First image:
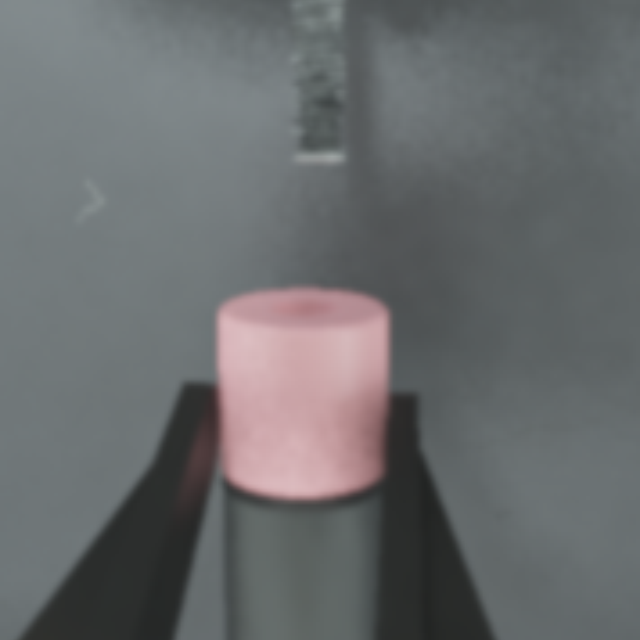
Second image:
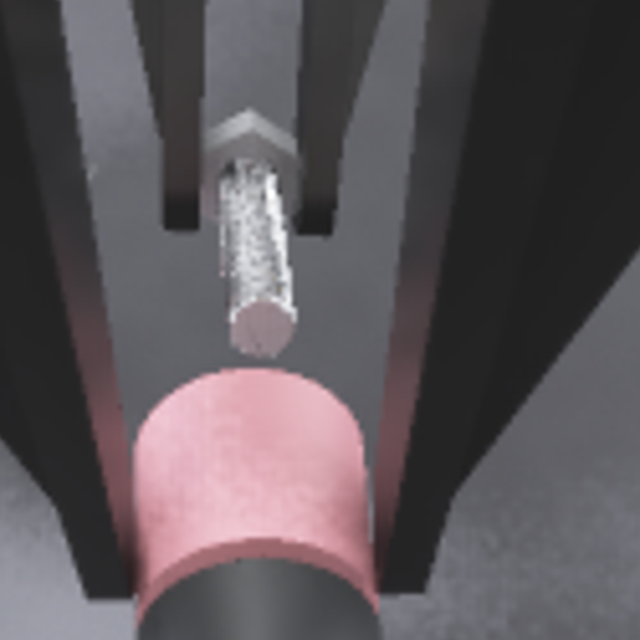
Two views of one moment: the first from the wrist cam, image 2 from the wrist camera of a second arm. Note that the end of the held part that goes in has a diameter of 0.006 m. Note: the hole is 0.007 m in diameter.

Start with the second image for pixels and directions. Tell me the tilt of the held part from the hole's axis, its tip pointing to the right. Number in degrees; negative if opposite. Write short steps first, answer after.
Tip at [262, 329]
20 mm back along its center line: [249, 207]
If it were straight, that would be at [253, 183]
The difference has a component of 4.4 px to the left
At about 10.75 px/mm, that's 4.4 / 10.75 = 0.4 mm
Its tail end leans asin(0.4 / 20) = 1° that way, so its tip points to the right
Final answer: +1
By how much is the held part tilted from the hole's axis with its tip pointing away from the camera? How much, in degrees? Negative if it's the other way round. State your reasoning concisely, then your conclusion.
Tip at [262, 329]
20 mm back along its center line: [249, 207]
If it were straight, that would be at [253, 183]
The difference has a component of 22.1 px further from the camera
At about 9.75 px/mm, that's 22.1 / 9.75 = 2.3 mm
Its tail end leans asin(2.3 / 20) = 7° that way, so its tip points nearer to the camera
Final answer: -7
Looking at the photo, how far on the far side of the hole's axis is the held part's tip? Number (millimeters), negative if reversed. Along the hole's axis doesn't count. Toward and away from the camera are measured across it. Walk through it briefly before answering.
The second image: tip at [262, 329], hole at [248, 457]
The first image: tip at [319, 160], hole at [303, 308]
Let g be the gap along the axis, d the offset away from the second image's camera, and s the offset to the right in the second image
s ≈ 1.7 mm
In the second image it looks 10.5 mm out along the axis: 0.68 g - 0.73 d + 0.01 s = 10.5
In the first image it looks 15.8 mm out along the axis: 0.97 g + 0.24 d - 0.03 s = 15.8
Solving: g = 16.2 mm, d = 0.7 mm
Final answer: +0.7
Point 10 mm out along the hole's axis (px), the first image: [303, 217]
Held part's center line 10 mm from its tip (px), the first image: [318, 66]
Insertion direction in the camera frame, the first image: [0.00, 0.99, 0.17]
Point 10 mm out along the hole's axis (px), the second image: [244, 373]
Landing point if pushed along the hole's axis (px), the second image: [270, 462]
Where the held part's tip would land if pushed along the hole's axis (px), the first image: [319, 307]
